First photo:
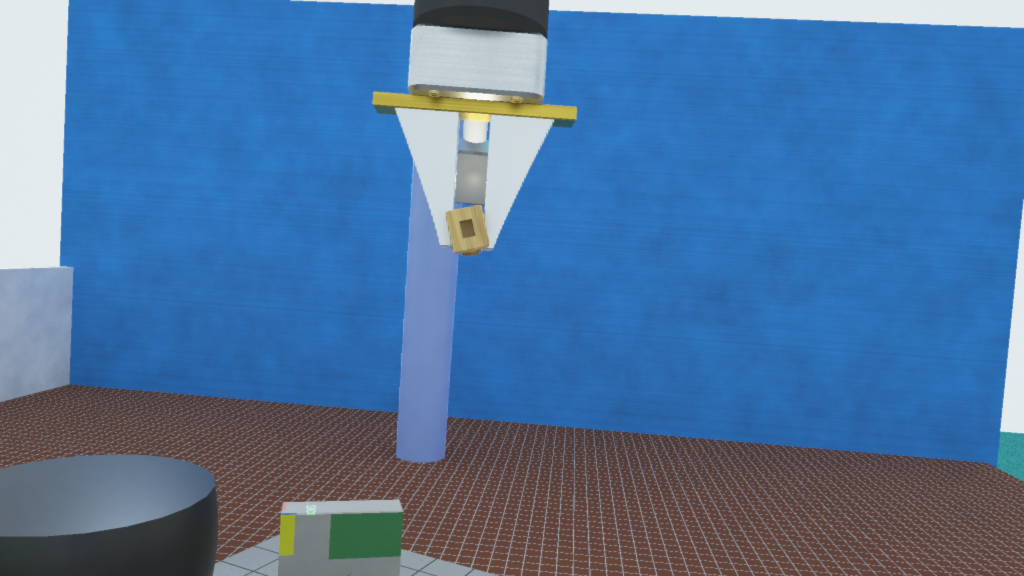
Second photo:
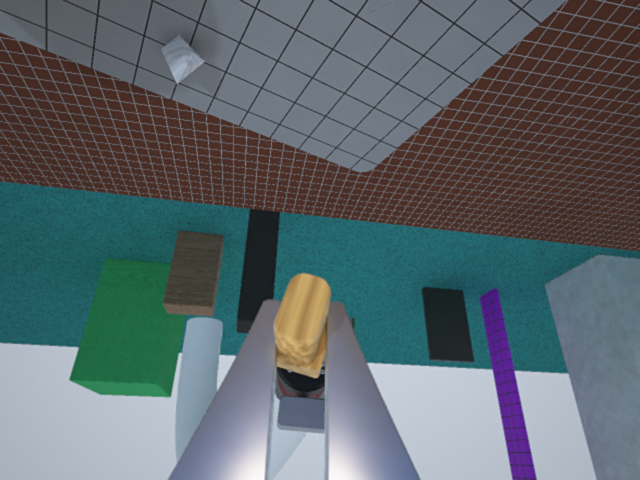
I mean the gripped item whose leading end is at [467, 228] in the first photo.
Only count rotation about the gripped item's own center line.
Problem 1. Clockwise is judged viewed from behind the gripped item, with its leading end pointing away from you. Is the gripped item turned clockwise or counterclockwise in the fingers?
Clockwise

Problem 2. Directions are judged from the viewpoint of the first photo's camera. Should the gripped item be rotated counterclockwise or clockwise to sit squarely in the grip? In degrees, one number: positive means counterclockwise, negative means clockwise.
-15

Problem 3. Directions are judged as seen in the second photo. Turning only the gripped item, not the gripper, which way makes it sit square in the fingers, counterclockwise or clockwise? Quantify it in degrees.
Counterclockwise, 15°

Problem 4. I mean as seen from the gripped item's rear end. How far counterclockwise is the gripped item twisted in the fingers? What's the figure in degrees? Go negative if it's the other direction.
-15
